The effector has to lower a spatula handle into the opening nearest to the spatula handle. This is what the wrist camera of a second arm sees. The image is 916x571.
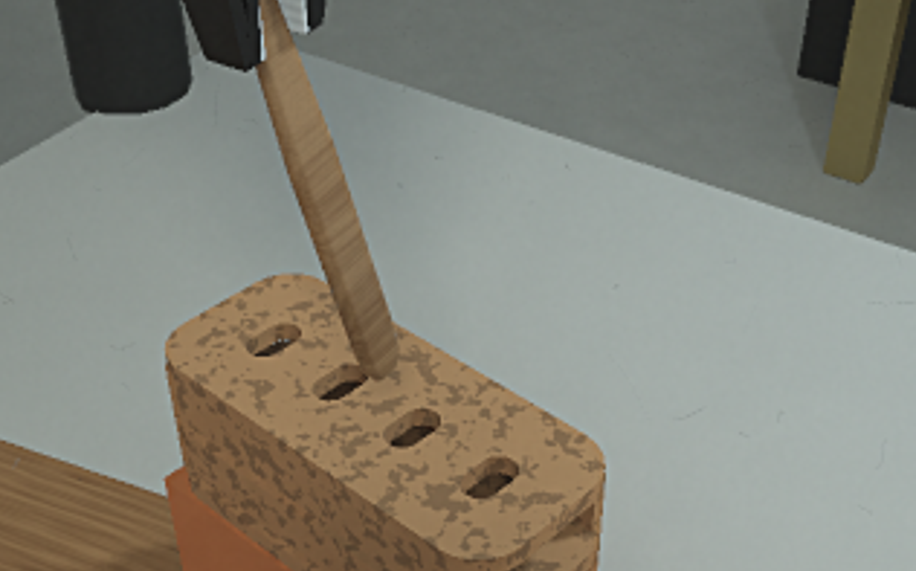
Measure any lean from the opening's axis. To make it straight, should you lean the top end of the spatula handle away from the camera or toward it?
away

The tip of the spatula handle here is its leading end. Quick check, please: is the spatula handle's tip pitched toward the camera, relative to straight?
No

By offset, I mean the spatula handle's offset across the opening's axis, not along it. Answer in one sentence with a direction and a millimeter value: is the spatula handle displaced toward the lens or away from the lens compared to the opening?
It is displaced 3.2 mm toward the lens.

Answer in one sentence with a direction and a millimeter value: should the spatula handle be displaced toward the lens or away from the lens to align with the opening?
It should be displaced 3.2 mm away from the lens.

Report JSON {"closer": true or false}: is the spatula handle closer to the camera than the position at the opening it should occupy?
{"closer": true}

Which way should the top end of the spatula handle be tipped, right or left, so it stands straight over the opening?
It should be tipped right.

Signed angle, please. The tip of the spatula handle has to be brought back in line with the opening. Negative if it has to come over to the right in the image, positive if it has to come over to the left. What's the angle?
11°

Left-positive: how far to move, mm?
-4.8 mm

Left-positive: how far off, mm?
4.8 mm

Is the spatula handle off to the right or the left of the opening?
It's off to the left.
